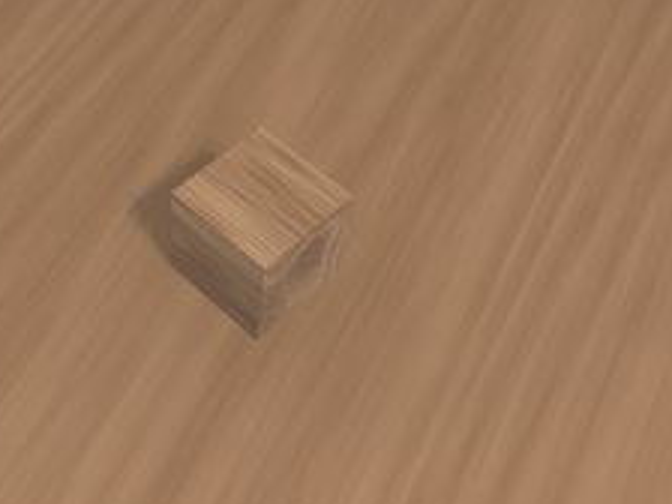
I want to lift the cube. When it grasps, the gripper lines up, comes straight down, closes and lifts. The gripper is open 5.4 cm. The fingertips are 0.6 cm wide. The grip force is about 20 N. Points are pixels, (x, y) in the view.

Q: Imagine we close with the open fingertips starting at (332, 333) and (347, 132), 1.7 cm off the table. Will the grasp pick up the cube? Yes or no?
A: No
